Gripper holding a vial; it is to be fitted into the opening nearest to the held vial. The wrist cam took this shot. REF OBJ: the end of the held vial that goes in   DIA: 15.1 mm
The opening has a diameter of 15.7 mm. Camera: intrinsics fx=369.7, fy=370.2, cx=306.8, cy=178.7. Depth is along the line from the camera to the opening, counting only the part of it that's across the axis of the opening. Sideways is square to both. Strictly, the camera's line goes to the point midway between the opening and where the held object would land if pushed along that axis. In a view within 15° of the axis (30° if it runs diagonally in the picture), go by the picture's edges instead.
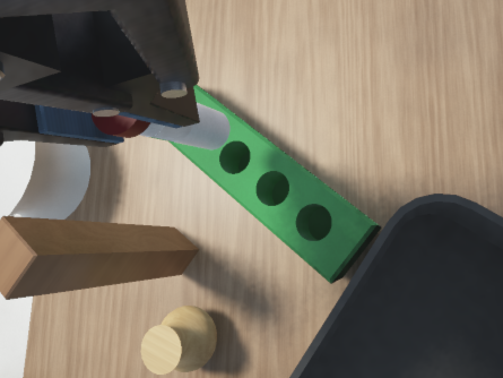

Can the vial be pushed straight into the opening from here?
Not yet. Swing the vial's tail end 8° up in the image, pivoting on its tip. Move the vial 5.8 mm down in the image and 2.4 mm away from the camera. Then push it straight in.
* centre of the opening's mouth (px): [234, 157]
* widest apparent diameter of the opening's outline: 34 px
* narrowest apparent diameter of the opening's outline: 30 px
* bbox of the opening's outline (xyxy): [219, 140, 250, 174]
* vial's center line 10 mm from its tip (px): [198, 125]
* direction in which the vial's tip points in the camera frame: [0.33, 0.04, 0.94]
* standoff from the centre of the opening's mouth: 28.1 mm
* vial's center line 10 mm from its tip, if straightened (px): [200, 122]
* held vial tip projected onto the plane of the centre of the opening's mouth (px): [244, 148]
